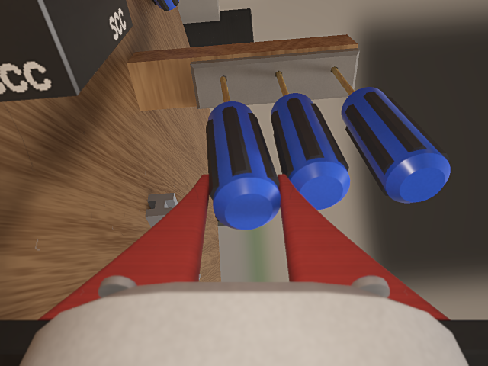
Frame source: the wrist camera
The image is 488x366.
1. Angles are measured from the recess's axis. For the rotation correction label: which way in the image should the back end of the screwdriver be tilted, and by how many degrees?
Left, 4°
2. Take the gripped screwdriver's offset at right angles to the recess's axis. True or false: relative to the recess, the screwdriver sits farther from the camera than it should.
False
